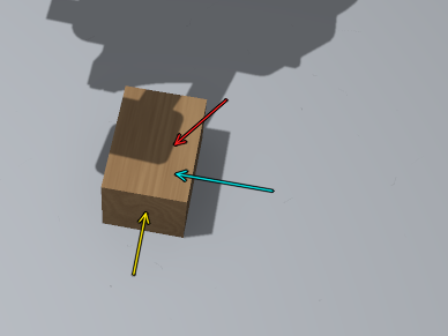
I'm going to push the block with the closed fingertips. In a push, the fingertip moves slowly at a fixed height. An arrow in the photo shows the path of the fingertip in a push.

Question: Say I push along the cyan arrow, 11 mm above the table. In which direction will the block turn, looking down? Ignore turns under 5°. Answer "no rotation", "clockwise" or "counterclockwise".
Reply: no rotation
